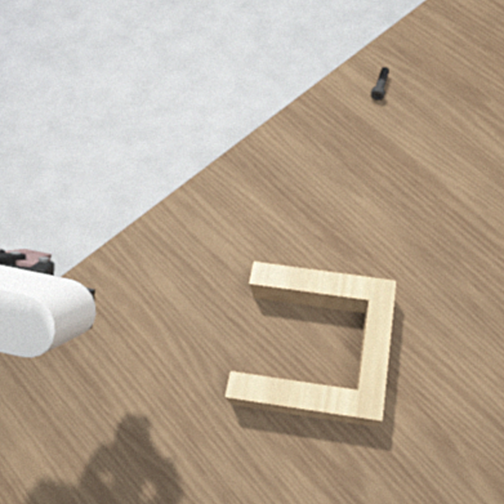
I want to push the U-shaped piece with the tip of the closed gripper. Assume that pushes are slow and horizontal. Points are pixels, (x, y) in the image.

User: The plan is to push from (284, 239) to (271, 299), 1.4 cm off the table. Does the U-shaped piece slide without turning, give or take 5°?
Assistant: No
